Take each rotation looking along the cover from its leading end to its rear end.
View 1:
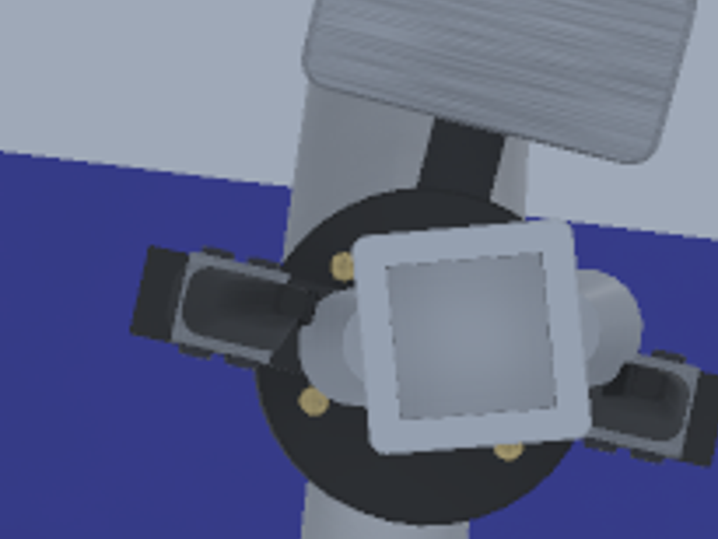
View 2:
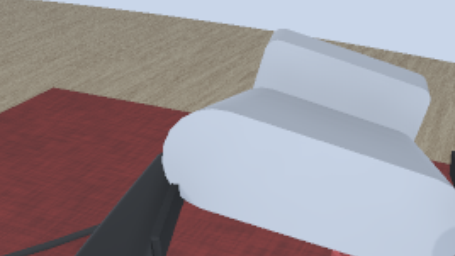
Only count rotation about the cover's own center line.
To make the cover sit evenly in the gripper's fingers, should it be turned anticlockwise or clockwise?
Clockwise
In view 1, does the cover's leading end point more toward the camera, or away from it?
Toward
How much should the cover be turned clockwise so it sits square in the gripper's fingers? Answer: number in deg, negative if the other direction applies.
18
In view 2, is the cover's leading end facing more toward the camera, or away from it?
Away
